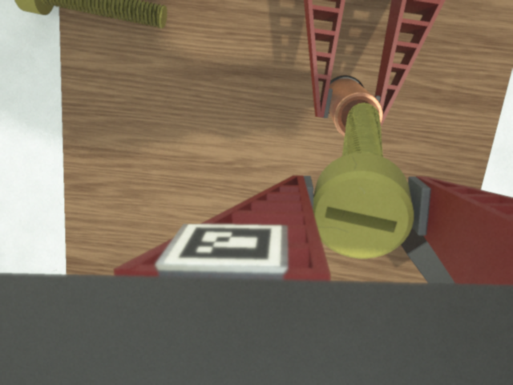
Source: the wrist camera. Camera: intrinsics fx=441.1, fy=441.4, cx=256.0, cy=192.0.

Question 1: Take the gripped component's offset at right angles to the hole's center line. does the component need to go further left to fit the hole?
yes

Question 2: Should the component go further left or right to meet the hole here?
left

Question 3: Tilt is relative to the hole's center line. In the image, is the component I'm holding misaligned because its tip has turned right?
Yes

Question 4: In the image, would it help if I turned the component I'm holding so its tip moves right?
No

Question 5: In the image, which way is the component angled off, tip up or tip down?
Tip up

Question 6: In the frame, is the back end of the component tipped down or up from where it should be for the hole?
down
